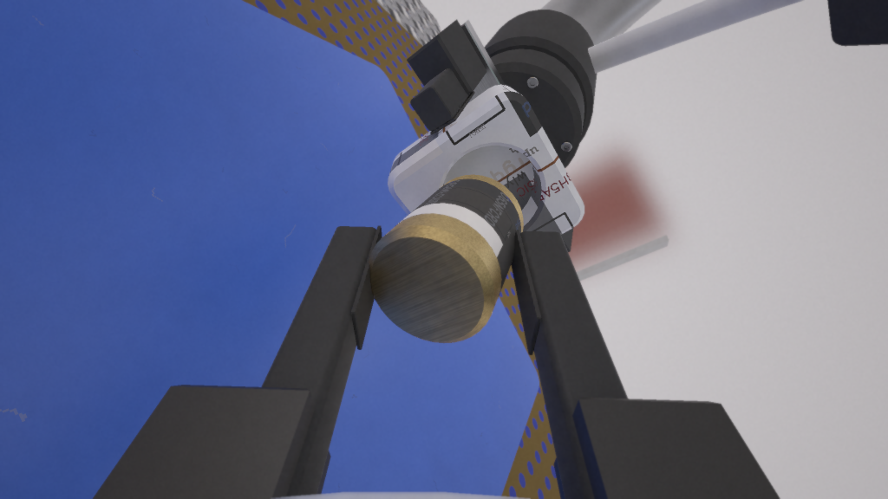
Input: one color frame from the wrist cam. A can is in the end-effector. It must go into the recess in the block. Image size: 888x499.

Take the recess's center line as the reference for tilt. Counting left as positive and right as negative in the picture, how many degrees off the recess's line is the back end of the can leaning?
18°
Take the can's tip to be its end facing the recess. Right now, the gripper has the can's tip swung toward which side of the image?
Right
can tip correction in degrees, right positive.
-18
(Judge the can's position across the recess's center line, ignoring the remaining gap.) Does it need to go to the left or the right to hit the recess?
right
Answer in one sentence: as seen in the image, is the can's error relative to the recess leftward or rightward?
Its error is leftward.
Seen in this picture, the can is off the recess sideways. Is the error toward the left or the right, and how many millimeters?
Toward the left, 7.6 mm
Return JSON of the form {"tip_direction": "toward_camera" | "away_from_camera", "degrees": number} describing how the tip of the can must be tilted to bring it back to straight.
{"tip_direction": "toward_camera", "degrees": 9}
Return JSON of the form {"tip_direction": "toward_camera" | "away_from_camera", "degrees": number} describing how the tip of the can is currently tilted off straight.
{"tip_direction": "away_from_camera", "degrees": 9}
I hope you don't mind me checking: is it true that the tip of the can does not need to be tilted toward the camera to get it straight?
No
